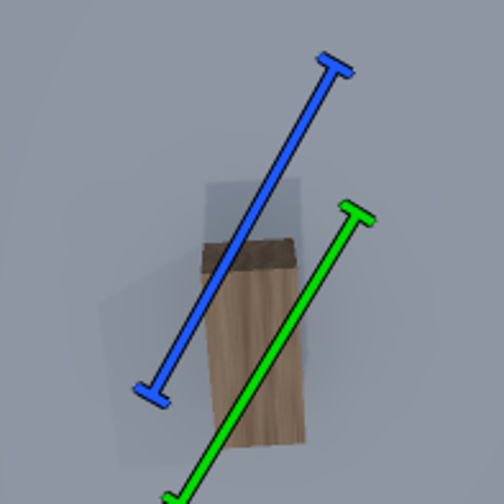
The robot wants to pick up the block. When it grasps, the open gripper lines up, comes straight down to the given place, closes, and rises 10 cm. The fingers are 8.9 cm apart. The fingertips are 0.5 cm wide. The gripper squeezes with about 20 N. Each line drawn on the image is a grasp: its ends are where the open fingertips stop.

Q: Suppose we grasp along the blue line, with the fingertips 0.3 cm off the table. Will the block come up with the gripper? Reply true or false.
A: false
